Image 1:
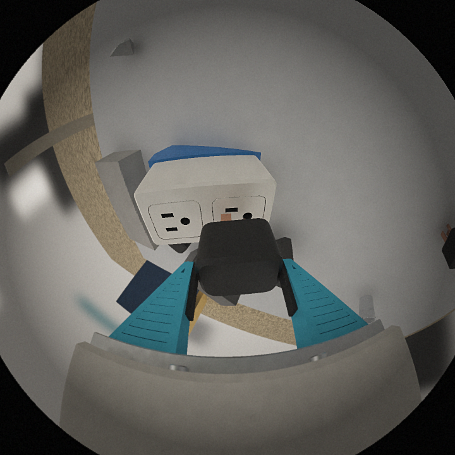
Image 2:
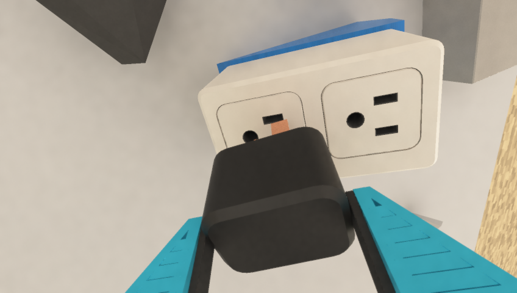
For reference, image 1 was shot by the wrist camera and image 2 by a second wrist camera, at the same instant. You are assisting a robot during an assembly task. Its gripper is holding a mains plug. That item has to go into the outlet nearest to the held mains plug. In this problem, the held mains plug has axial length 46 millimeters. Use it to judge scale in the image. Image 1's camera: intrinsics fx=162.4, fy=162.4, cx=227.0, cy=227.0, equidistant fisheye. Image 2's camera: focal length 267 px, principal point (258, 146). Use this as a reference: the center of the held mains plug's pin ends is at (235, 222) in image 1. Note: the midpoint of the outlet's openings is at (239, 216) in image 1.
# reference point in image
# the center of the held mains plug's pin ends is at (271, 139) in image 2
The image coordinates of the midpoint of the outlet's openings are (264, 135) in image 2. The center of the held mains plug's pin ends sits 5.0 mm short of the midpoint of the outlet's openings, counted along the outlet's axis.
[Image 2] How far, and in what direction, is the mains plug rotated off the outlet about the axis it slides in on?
5 degrees counterclockwise

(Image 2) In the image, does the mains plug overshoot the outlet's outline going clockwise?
No.

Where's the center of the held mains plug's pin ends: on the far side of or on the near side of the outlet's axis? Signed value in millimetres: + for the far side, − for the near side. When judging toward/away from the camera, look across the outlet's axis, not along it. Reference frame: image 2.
-1

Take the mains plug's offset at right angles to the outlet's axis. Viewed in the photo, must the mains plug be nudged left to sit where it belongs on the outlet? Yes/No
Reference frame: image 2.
Yes

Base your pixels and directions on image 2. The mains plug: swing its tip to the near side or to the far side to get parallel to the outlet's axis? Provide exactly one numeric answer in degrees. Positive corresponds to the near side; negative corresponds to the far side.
-6

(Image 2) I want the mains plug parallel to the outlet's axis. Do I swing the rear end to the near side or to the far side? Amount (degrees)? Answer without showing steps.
Near side, 6°
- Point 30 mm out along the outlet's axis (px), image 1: (247, 252)
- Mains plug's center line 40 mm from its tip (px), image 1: (239, 270)
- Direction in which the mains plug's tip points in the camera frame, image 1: [-0.01, -0.57, 0.82]
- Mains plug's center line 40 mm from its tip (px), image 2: (278, 221)
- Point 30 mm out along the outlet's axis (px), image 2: (253, 176)
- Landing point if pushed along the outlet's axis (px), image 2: (272, 134)
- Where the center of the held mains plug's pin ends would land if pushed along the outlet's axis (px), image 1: (233, 217)

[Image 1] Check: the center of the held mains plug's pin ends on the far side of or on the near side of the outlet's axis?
Near side

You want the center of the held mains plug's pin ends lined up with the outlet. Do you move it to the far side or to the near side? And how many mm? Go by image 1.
Far side, 1 mm

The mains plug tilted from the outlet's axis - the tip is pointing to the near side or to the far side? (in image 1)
Far side

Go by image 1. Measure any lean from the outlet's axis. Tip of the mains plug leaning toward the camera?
No
